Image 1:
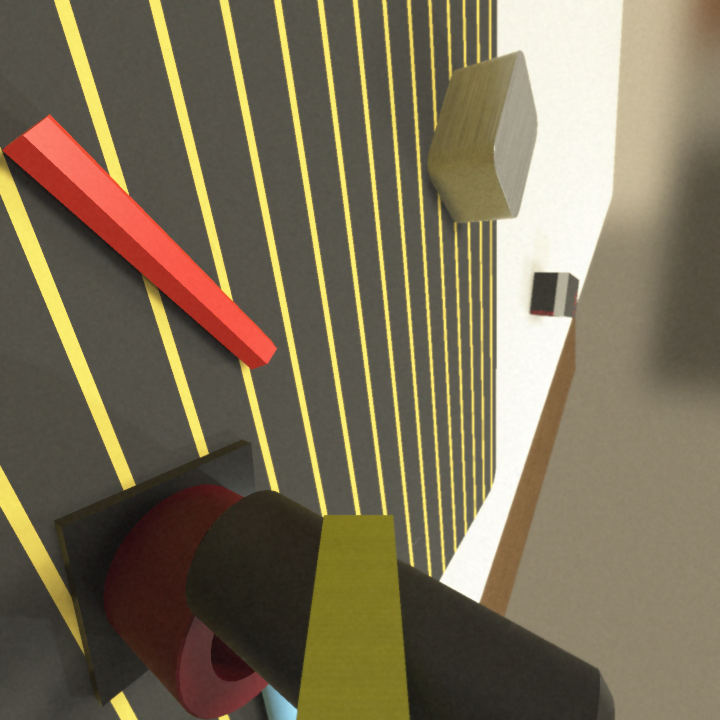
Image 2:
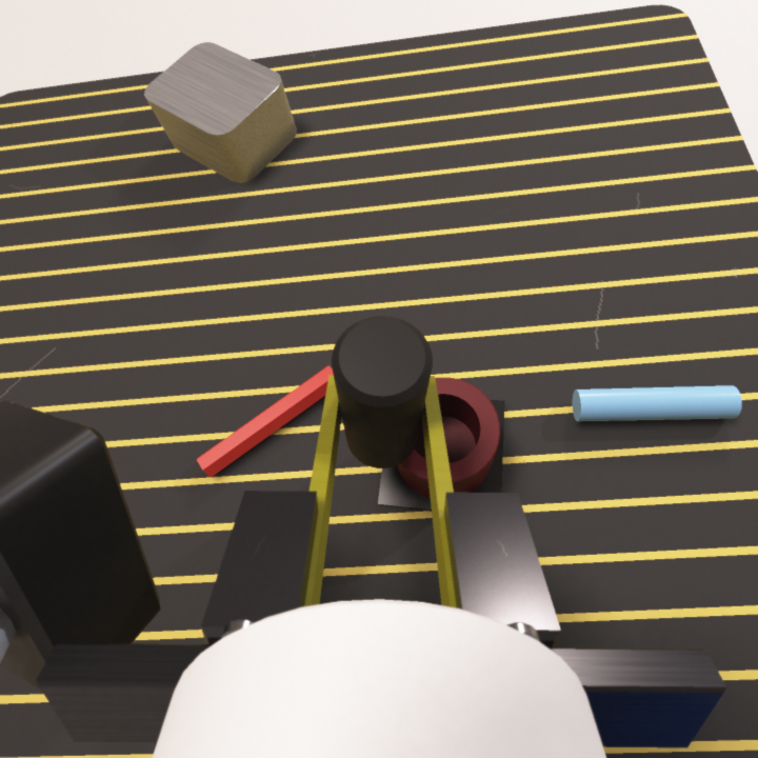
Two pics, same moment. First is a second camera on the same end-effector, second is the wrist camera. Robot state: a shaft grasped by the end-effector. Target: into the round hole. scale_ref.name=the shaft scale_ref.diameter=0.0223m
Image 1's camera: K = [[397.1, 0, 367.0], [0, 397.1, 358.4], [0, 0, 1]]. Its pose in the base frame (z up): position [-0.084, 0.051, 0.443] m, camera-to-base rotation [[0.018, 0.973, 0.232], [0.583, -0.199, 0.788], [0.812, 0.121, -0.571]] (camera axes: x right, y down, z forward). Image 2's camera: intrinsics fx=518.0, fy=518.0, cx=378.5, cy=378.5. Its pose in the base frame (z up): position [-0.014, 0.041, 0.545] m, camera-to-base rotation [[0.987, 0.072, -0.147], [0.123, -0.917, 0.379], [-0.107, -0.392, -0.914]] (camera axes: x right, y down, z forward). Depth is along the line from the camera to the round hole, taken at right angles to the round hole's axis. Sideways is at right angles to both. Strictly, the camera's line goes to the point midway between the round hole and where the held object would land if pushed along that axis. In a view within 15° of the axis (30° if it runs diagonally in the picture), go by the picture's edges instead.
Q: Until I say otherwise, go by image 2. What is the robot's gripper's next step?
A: Tilt the shaft's rear end 6 degrees left, pivoting on its tip. Shift the shaft 0.020 m right. Then slide it straight in.
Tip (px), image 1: [238, 547]
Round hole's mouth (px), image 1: [262, 615]
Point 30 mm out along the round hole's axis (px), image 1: [390, 709]
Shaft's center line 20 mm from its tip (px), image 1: [325, 609]
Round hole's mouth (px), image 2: [443, 427]
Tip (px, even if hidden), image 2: [381, 435]
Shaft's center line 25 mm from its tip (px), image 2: [381, 406]
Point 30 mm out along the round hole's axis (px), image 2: [444, 392]
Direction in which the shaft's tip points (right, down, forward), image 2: [0.00, 0.41, 0.91]
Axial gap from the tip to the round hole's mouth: 0.001 m
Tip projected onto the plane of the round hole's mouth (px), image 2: [381, 436]
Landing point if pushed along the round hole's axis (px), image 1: [234, 545]

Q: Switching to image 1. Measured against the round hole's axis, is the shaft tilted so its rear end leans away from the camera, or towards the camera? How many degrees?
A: 6 degrees away

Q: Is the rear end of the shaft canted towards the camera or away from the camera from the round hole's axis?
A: Away
